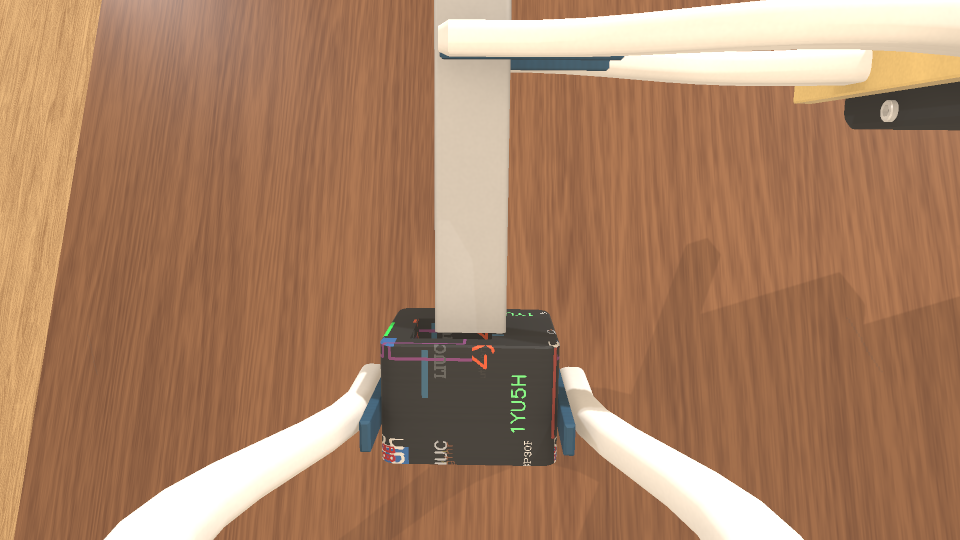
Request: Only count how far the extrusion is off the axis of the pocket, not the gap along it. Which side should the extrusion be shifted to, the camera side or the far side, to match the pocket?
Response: The camera side, 3 mm.
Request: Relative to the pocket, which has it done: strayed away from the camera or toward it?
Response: away
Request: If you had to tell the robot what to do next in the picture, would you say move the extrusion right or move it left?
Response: I'd say move it left.
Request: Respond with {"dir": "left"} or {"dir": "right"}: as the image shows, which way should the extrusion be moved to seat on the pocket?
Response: {"dir": "left"}
